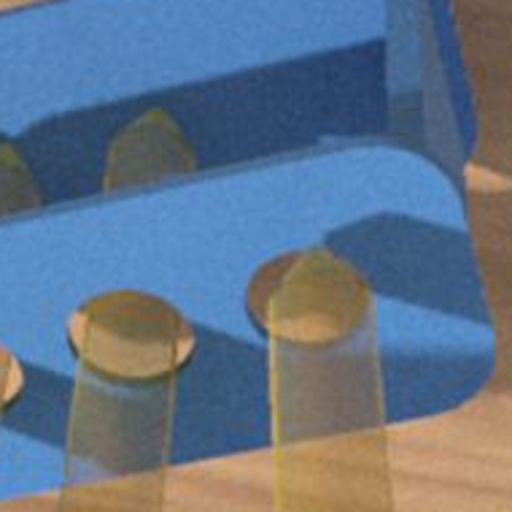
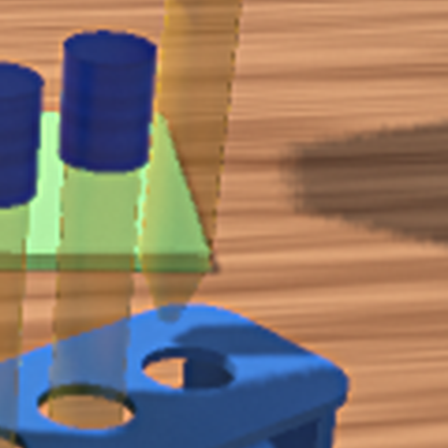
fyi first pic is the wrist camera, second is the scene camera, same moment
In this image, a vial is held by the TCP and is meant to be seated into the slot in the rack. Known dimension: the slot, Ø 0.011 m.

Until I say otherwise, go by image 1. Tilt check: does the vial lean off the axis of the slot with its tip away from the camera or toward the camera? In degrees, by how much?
away, 1°

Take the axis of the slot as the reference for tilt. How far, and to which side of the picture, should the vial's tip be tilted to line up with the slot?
3° to the right

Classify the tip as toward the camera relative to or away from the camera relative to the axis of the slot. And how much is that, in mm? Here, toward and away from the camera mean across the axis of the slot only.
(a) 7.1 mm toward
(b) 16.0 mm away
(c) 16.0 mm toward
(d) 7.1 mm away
a

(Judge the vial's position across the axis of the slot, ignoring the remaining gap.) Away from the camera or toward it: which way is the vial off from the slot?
toward
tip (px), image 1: (317, 254)
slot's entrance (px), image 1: (308, 302)
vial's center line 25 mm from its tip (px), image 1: (331, 463)
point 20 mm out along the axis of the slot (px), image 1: (305, 466)
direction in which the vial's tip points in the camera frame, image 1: [-0.05, -0.74, 0.67]
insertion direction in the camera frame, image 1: [0.00, -0.76, 0.65]
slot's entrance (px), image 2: (189, 367)
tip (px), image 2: (167, 319)
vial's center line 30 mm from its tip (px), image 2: (195, 75)
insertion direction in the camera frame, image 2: [-0.04, 0.91, 0.41]
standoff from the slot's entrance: 2.7 mm
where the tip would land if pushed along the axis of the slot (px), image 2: (166, 340)
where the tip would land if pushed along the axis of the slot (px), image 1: (317, 233)

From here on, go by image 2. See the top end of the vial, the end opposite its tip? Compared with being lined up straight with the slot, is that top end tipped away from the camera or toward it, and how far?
Away from the camera, 3 degrees.
